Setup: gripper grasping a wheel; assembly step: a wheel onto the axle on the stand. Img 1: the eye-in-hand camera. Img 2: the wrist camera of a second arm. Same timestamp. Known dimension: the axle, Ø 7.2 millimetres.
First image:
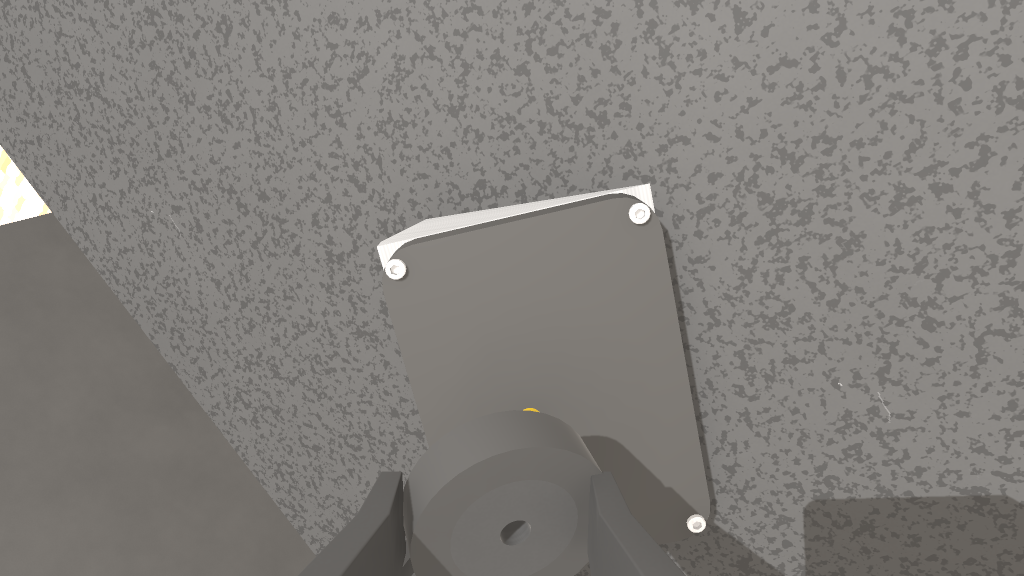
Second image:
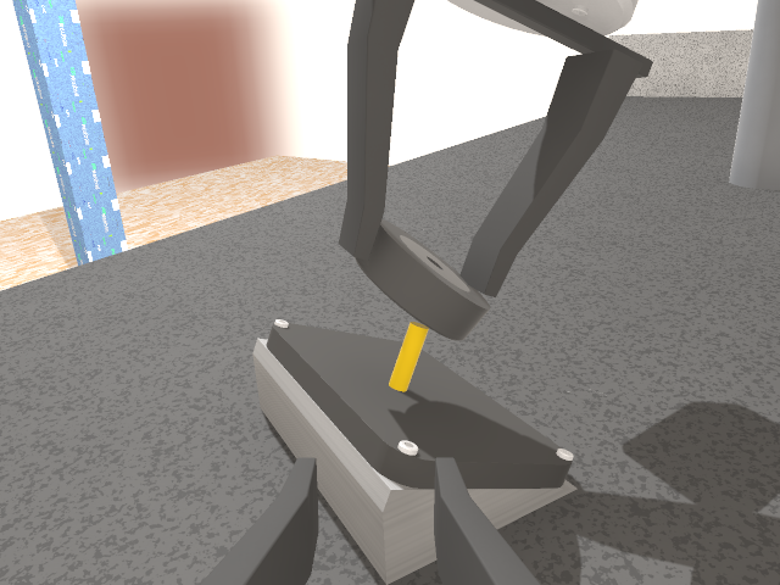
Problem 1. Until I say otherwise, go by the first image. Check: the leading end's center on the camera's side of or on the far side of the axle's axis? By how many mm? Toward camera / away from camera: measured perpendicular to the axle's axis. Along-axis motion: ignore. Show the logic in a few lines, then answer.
The first image: leading end at x=498, y=489, axle at x=532, y=461
The second image: leading end at x=408, y=295, axle at x=419, y=325
Let g be the gap along the axis, d the offset away from the first image's camera, and s the offset to the right in the first image
s ≈ -8.8 mm
In the first image it looks 6.4 mm out along the axis: 0.5 g + 0.86 d + 0.04 s = 6.4
In the second image it looks 8.5 mm out along the axis: 0.98 g - 0.17 d + 0.09 s = 8.5
Solving: g = 9.9 mm, d = 2.1 mm
=> 2.1 mm to the far side

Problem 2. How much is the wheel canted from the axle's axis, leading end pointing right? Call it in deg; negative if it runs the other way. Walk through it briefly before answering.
Leading end at x=498, y=489
10 mm back along its center line: x=509, y=518
If it were straight, that would be at x=497, y=513
The difference has a component of 12.0 px right
At about 4.22 px/mm, that's 12.0 / 4.22 = 2.8 mm
Its rear end leans asin(2.8 / 10) = 16° that way, so its leading end points left
=> -16

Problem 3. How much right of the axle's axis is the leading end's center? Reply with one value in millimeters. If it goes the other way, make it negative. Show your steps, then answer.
Leading end at x=498, y=489, axle at x=532, y=461
Gap along the axis ≈ 9.8 mm
Pushed straight on, it lands at x=499, y=469
Its miss has a component of 33.4 px left
Scale that way ≈ 3.79 px/mm
Offset = 33.4 / 3.79 = 8.8 mm
=> -8.8

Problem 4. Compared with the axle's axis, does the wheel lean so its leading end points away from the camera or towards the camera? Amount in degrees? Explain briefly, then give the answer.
Leading end at x=498, y=489
10 mm back along its center line: x=509, y=518
If it were straight, that would be at x=497, y=513
The difference has a component of 6.5 px away from the camera
At about 3.67 px/mm, that's 6.5 / 3.67 = 1.8 mm
Its rear end leans asin(1.8 / 10) = 10° that way, so its leading end points towards the camera
=> 10 degrees towards
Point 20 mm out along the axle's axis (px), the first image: x=535, y=506
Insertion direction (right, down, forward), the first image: [0.00, -0.27, 0.96]
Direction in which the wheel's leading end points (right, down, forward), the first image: [-0.29, -0.42, 0.86]
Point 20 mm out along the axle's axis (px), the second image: x=437, y=273
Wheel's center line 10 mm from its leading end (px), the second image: x=426, y=273
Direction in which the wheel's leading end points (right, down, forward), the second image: [-0.61, 0.76, 0.20]
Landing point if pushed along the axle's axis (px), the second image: x=399, y=321
